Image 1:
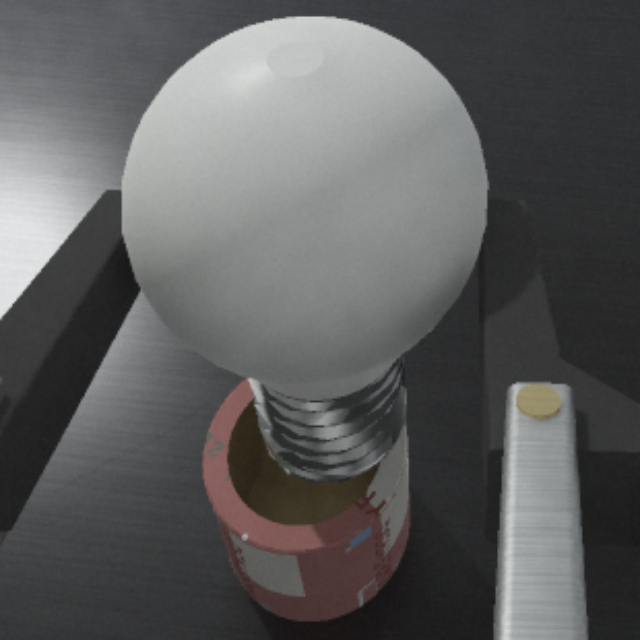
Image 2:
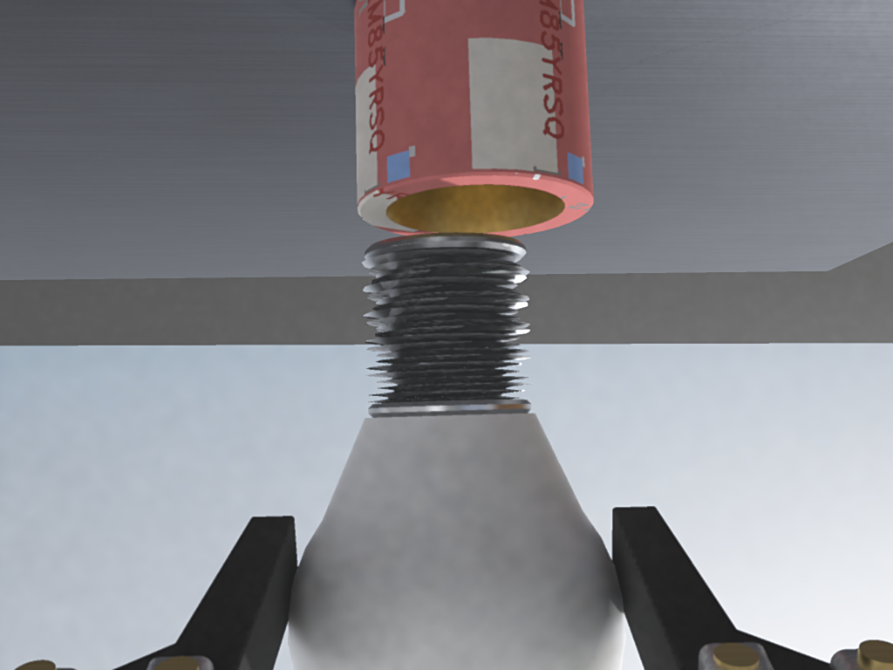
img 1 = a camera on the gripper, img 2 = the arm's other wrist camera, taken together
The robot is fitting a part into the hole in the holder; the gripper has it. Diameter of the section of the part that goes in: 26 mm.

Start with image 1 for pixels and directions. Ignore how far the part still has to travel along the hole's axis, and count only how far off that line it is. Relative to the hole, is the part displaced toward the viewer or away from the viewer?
Away from the viewer
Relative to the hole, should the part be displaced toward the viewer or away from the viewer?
Toward the viewer
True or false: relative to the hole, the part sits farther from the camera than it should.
True
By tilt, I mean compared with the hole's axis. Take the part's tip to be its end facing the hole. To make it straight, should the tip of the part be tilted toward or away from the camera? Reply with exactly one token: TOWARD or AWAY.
AWAY
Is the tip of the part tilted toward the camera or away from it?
toward
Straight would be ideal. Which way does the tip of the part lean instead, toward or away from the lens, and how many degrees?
Toward the lens, 3.4°
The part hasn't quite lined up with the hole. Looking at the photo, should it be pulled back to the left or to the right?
It should be pulled back to the left.
